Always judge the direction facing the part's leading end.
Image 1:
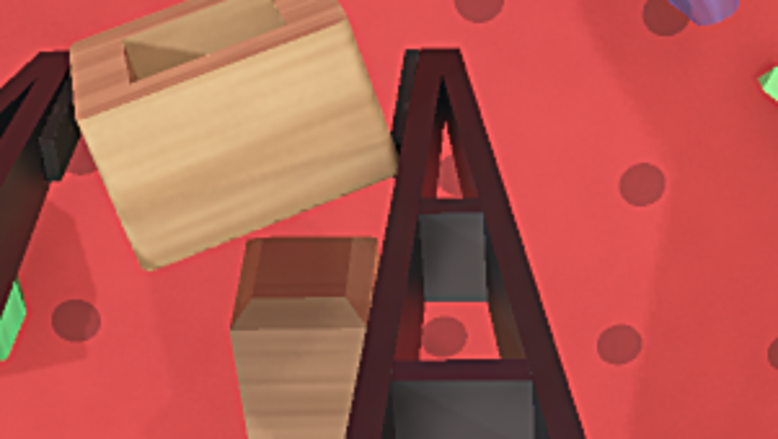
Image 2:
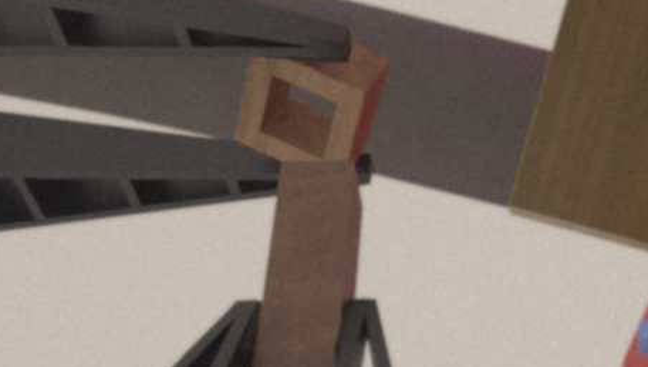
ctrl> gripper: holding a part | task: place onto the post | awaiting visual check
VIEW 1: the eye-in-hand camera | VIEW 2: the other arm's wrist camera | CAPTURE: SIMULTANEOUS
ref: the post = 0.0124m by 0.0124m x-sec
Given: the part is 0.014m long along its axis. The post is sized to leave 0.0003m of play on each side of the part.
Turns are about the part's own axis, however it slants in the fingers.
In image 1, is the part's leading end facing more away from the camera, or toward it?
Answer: Away

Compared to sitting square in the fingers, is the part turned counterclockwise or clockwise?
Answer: Clockwise

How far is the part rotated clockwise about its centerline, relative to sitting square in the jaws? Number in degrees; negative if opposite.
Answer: 16
